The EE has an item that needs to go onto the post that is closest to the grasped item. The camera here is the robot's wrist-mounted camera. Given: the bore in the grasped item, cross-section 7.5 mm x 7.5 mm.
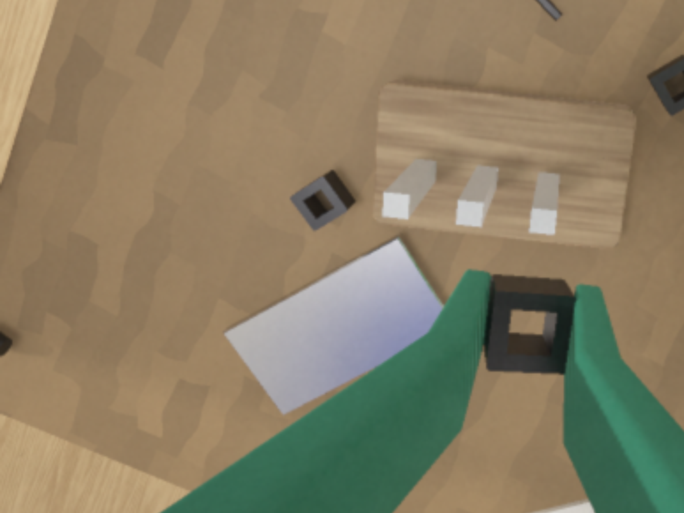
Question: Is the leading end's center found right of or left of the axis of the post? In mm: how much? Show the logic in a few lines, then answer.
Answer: Leading end at [524, 313], post at [543, 221]
Gap along the axis ≈ 60.6 mm
Pushed straight on, it lands at [539, 210]
Its miss has a component of 4.7 px left
Scale that way ≈ 3.76 px/mm
Offset = 4.7 / 3.76 = 1.3 mm
So: 1.3 mm left
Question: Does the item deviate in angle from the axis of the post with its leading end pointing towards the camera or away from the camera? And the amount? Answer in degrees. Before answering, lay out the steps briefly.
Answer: Leading end at [524, 313]
10 mm back along its center line: [531, 333]
If it were straight, that would be at [520, 339]
The difference has a component of 7.3 px towards the camera
At about 5.49 px/mm, that's 7.3 / 5.49 = 1.3 mm
Its tail end leans asin(1.3 / 10) = 7° that way, so its leading end points away from the camera
So: 7° away
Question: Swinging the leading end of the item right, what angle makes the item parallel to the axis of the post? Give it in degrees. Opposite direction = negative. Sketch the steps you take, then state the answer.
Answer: Leading end at [524, 313]
10 mm back along its center line: [531, 333]
If it were straight, that would be at [520, 339]
The difference has a component of 10.2 px right
At about 6.01 px/mm, that's 10.2 / 6.01 = 1.7 mm
Its tail end leans asin(1.7 / 10) = 10° that way, so its leading end points left
So: 10
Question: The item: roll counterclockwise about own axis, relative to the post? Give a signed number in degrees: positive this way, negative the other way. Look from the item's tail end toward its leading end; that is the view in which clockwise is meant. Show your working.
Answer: Across its leading end, its midline runs from [486, 310] to [561, 315]
Matched to the post, that would run from [486, 311] to [561, 314]
So it's rolled about 2° clockwise
So: -2
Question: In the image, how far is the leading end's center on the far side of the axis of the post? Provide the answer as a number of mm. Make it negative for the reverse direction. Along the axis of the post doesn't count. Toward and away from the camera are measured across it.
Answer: -2.8
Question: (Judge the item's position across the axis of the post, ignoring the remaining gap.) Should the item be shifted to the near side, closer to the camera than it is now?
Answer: No
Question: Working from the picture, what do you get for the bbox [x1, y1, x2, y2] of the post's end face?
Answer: [529, 208, 557, 234]
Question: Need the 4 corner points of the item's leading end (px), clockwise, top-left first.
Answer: [490, 273], [566, 278], [557, 351], [482, 347]
